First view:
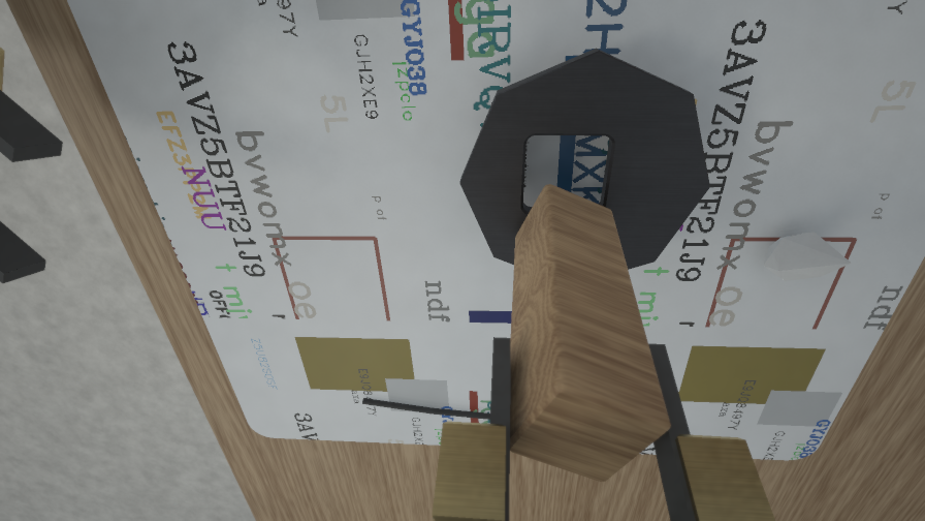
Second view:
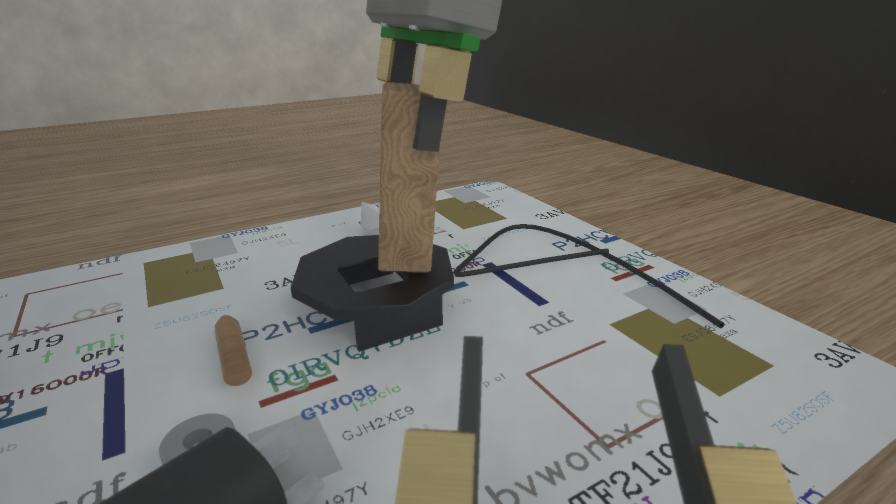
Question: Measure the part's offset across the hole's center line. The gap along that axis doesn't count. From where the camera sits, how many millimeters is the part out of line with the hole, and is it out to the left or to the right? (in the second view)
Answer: 18.2 mm, to the right

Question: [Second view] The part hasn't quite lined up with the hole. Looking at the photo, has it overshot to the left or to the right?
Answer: It has overshot to the right.

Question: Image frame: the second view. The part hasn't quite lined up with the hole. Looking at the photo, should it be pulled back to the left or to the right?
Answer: It should be pulled back to the left.

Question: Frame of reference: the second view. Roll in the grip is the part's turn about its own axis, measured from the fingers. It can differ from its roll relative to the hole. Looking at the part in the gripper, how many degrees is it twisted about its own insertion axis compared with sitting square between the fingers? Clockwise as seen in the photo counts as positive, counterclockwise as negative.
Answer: 23.0°

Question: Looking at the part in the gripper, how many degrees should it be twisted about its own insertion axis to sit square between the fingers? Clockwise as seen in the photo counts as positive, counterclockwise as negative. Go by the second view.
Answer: -23.0°

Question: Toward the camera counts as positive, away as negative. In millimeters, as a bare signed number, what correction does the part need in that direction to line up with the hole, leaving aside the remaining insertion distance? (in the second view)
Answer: 7.1

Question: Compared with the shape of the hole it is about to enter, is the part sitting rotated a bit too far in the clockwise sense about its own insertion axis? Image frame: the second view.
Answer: Yes

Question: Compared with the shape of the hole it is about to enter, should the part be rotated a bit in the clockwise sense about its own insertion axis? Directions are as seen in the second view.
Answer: No

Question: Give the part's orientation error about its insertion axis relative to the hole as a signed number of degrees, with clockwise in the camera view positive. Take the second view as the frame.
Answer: 23.1°

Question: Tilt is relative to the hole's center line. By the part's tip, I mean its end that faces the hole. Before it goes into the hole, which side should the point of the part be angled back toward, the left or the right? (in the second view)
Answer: It should be angled back toward the right.

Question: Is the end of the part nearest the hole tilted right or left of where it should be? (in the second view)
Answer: left

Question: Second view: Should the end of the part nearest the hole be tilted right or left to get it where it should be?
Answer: right
